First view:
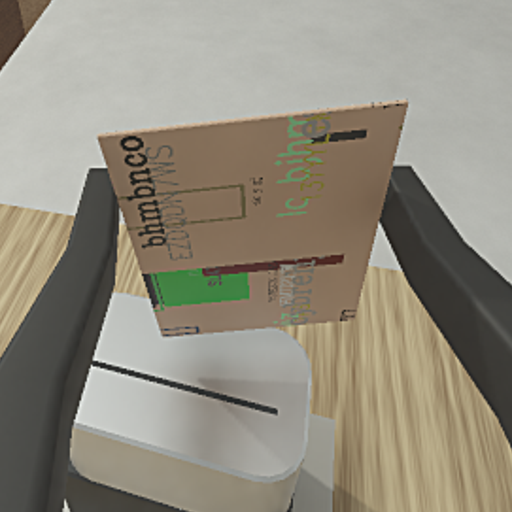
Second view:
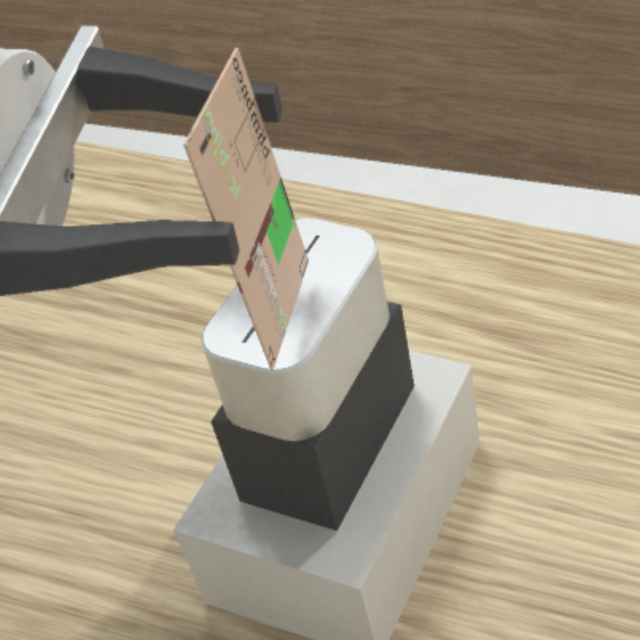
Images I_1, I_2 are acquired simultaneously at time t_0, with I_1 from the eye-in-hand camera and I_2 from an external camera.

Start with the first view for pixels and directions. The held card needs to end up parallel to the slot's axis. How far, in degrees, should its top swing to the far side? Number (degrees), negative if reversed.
7.3
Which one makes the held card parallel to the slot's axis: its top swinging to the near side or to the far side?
Far side
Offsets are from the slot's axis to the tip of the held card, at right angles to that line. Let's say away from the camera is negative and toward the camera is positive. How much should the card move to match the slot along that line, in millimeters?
+13 mm
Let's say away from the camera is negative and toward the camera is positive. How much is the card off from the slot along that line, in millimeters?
-13 mm
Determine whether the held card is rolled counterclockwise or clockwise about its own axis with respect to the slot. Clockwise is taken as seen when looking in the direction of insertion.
Counterclockwise
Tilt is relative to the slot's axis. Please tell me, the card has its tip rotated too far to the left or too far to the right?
Too far to the right.
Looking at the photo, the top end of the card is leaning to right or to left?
left
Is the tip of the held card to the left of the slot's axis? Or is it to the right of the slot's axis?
Right
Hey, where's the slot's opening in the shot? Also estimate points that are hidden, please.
[178, 385]
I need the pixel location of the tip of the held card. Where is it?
[257, 327]
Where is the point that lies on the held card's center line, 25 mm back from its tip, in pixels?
[256, 285]
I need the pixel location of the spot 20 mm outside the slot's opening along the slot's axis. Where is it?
[177, 348]
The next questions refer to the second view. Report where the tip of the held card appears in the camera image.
[291, 313]
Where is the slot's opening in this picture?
[282, 286]
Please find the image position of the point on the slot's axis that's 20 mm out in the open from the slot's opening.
[272, 246]
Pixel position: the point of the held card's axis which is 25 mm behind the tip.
[270, 255]
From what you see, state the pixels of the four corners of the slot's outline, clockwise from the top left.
[315, 236], [319, 237], [246, 342], [242, 340]
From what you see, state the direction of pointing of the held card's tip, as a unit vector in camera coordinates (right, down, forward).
[0.14, 0.80, 0.58]
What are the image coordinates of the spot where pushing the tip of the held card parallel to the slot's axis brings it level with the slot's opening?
[297, 335]
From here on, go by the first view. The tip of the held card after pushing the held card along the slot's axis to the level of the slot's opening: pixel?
[254, 348]
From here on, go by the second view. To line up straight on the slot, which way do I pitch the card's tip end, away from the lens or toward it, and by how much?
Away from the lens, 7.8°
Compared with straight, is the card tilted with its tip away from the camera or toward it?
It's tilted with its tip toward the camera.
